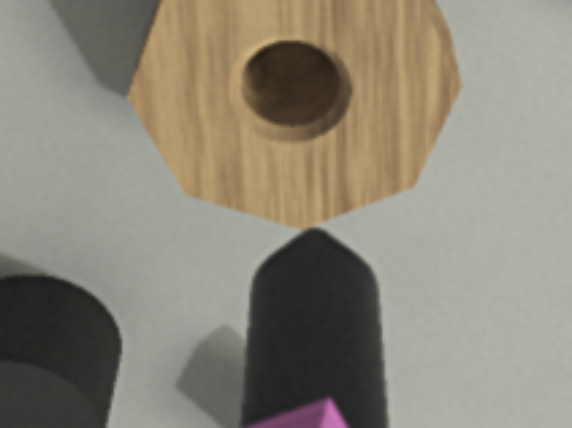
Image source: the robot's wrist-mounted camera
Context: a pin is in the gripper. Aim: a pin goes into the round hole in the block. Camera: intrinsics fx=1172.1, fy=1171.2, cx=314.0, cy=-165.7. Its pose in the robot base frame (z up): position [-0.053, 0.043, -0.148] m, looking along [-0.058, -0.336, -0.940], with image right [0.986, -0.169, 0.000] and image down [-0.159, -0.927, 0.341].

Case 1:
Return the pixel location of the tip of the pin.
(314, 242)
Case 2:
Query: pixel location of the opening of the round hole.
(290, 90)
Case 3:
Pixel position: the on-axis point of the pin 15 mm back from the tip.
(314, 346)
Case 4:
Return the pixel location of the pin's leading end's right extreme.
(332, 242)
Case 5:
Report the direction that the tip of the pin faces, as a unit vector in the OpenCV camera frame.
[0.00, -0.34, 0.94]
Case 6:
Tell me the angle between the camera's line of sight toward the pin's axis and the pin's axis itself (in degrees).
39.1
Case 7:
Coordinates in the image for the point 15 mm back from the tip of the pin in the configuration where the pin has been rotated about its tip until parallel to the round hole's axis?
(314, 346)
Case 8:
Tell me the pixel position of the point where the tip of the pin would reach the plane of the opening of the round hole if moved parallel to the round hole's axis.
(314, 89)
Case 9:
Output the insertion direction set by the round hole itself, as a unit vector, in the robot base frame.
[0.00, 0.00, -1.00]
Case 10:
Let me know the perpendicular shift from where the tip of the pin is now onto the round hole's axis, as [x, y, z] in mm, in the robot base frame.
[-3.2, 0.4, 0.0]
